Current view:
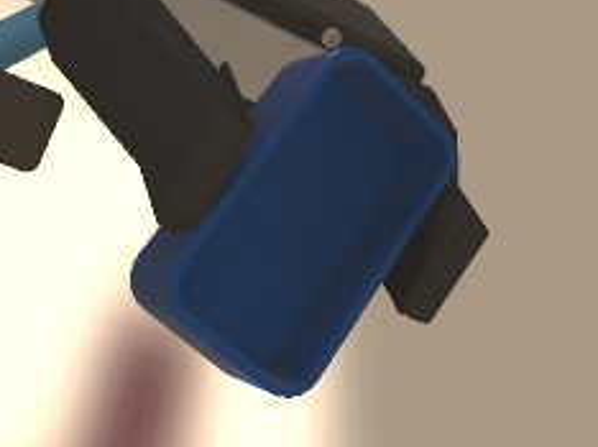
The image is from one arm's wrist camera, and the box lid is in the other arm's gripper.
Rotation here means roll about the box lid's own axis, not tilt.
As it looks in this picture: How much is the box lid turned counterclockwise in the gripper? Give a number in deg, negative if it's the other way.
-18
